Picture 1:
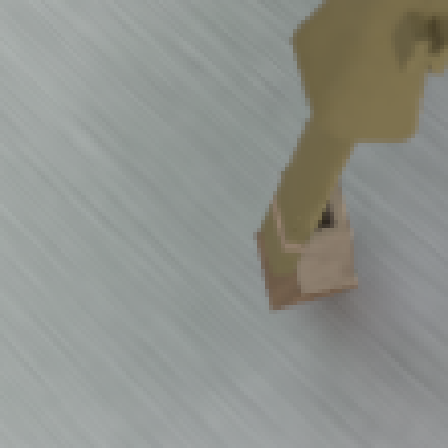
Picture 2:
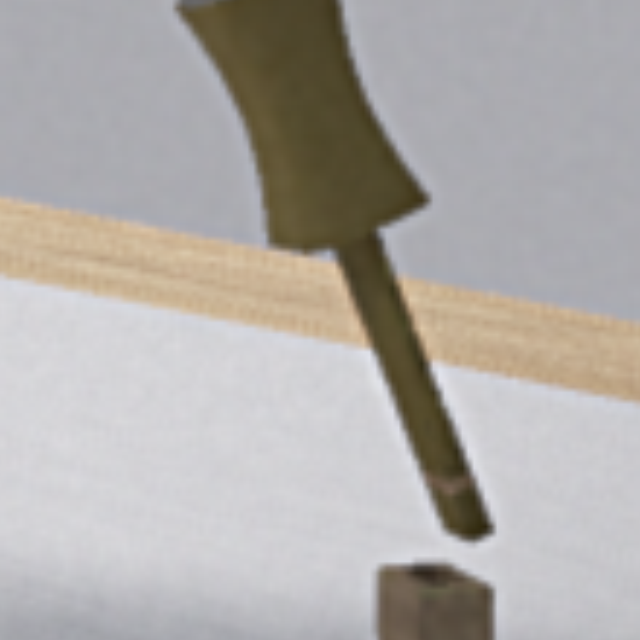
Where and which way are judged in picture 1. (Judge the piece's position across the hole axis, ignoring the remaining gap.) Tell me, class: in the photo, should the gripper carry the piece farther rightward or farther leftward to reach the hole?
It should carry it farther rightward.
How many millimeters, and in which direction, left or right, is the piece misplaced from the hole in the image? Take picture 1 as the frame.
3.7 mm, left
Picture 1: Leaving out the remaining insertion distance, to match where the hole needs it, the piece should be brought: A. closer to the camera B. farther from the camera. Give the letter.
B
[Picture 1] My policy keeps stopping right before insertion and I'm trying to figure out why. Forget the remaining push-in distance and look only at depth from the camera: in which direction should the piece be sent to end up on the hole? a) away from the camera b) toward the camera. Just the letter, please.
a
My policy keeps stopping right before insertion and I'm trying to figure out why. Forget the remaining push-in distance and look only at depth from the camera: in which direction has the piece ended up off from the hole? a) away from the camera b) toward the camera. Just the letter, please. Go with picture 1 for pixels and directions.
b
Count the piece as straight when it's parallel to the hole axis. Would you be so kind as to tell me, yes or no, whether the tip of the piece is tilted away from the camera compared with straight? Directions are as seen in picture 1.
No
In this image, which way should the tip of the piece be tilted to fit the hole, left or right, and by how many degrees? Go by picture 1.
Right, 20 degrees
